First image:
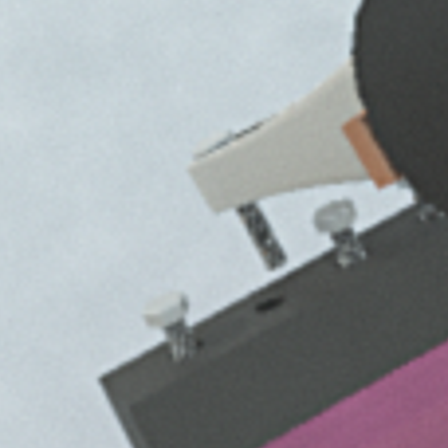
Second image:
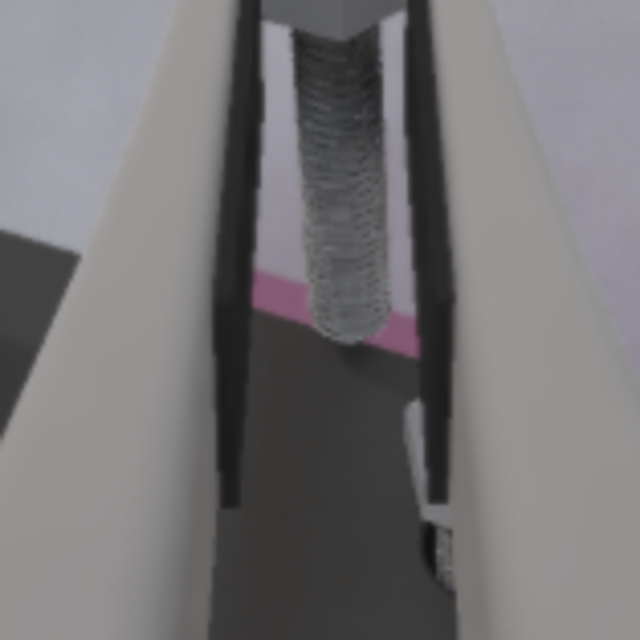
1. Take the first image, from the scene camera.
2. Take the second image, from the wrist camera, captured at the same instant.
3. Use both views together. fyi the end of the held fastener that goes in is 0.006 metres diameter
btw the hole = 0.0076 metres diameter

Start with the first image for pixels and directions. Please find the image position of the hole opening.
(269, 303)
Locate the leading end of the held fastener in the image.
(278, 265)
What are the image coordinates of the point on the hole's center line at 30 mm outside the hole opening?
(218, 189)
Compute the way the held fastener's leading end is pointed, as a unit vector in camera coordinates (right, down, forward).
[0.44, 0.83, 0.35]
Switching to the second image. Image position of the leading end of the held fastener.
(349, 311)
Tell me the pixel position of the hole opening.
(173, 439)
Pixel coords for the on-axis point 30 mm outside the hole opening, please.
(135, 149)
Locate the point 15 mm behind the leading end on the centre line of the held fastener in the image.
(342, 160)
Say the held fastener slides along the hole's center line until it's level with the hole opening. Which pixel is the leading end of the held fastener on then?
(350, 332)
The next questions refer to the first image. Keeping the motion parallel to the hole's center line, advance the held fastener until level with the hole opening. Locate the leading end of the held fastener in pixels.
(282, 274)
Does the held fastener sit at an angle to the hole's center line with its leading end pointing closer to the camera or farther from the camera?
Closer
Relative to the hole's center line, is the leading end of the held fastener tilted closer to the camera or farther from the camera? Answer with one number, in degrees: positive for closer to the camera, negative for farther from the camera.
3
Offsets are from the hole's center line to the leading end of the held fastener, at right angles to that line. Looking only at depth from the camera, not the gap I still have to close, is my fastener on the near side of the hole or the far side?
It's on the far side.
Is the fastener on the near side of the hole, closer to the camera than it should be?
No
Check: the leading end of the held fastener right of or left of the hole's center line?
Right
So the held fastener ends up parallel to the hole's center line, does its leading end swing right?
No
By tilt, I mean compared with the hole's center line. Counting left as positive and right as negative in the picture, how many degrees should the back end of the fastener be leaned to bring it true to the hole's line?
-4°
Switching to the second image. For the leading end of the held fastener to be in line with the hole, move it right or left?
Left
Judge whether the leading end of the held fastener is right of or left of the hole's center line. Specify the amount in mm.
13 mm right
